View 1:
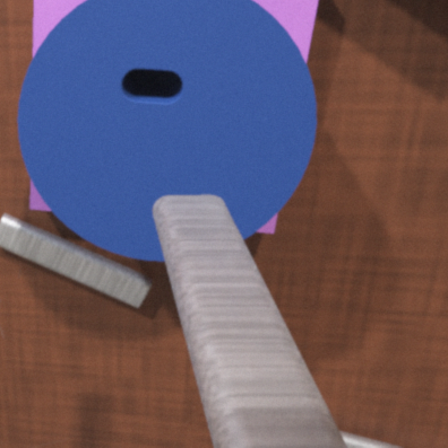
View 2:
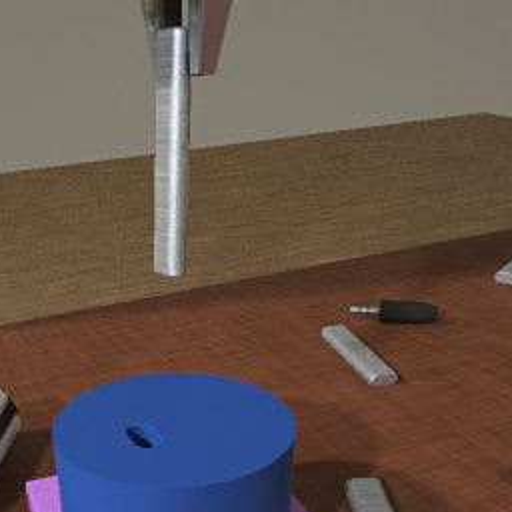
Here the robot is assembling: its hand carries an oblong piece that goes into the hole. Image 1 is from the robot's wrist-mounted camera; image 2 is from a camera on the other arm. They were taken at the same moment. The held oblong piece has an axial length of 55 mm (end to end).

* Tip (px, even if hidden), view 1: [188, 208]
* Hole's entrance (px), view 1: [152, 86]
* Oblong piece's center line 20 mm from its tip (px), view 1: [217, 283]
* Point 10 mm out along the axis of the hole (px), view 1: [151, 95]
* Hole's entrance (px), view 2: [143, 435]
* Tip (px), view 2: [169, 274]
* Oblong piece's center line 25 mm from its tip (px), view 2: [171, 169]
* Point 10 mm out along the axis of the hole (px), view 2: [142, 402]
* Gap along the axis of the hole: 41.0 mm
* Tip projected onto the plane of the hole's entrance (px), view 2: [173, 415]
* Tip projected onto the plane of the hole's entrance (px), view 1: [180, 139]
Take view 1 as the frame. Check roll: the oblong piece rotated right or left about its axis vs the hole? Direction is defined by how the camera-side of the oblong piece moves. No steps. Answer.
Left
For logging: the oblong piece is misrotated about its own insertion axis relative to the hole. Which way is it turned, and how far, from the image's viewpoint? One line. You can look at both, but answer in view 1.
counterclockwise 1.9 degrees
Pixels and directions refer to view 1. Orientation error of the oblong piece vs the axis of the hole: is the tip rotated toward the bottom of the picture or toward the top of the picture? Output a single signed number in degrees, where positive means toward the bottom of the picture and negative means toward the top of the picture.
-6.8
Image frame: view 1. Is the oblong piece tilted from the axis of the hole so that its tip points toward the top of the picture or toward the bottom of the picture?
Up
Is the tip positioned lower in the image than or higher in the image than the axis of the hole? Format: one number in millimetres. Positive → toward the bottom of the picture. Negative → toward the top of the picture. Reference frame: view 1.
12.3
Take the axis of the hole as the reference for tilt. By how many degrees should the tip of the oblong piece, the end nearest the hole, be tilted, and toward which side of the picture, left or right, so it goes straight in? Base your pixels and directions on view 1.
8.7° to the right
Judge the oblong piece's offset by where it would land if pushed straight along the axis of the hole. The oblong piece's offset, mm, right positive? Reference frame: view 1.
7.1 mm
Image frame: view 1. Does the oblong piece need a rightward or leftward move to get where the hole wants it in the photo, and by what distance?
Leftward, 7.1 mm
